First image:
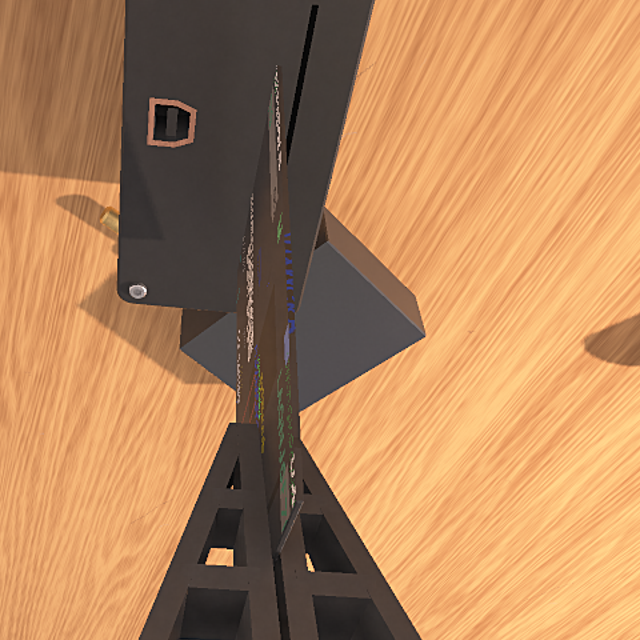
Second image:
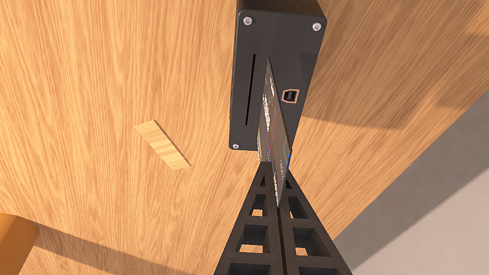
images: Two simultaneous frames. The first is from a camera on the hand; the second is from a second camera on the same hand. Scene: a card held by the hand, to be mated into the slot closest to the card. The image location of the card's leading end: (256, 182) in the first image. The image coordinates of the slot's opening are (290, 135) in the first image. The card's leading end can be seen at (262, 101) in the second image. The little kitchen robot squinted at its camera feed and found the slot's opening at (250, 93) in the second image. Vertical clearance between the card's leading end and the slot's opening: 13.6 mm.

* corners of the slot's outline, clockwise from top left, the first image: (311, 9), (317, 10), (273, 236), (267, 236)
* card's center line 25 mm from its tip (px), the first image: (257, 270)
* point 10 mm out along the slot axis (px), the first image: (292, 158)
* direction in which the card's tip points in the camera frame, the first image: [0.05, -0.81, 0.59]
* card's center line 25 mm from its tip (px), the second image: (265, 123)
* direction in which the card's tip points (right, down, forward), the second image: [-0.01, -0.56, 0.83]
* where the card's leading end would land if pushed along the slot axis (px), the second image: (261, 88)
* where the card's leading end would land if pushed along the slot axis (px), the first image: (254, 150)

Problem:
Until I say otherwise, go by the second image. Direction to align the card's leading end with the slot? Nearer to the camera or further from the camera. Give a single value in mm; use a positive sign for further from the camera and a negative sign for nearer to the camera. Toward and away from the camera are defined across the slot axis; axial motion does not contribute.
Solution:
3.1

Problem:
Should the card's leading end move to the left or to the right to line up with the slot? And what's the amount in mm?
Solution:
7.6 mm left

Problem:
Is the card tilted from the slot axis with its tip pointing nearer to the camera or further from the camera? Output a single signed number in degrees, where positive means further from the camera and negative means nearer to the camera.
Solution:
10

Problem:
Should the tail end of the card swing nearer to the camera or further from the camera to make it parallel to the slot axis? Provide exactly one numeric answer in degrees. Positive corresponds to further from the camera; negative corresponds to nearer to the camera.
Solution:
10

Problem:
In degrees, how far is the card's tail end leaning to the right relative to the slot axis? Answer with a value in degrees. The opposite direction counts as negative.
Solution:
1
